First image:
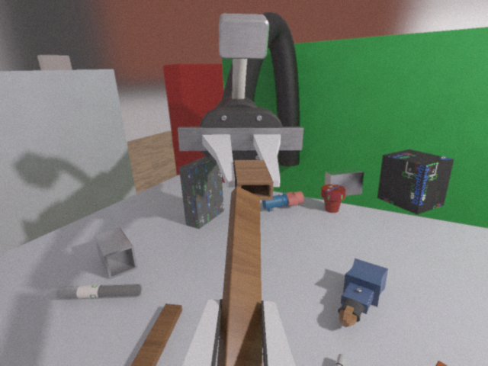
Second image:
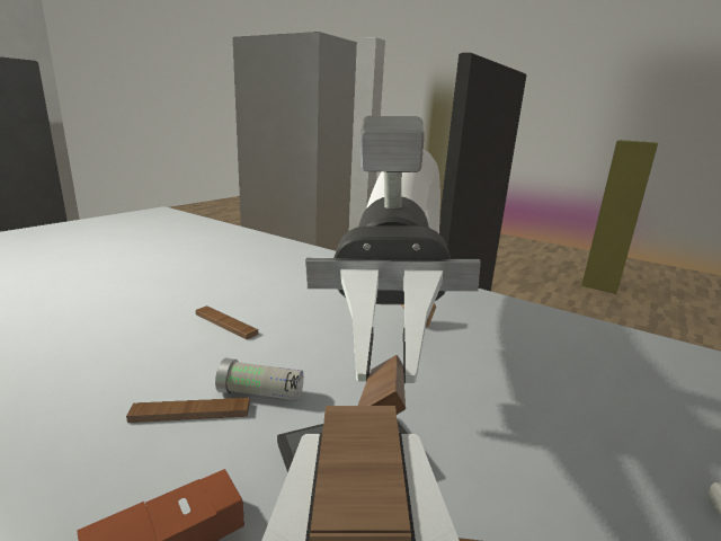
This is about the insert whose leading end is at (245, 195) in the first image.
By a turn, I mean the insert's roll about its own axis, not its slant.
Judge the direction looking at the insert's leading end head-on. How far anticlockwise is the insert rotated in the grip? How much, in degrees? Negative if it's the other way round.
32
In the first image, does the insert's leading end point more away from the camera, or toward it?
Away
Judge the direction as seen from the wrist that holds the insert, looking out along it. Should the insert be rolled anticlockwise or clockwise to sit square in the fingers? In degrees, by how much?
32° anticlockwise
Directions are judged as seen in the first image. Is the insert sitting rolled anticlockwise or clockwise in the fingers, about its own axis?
Clockwise
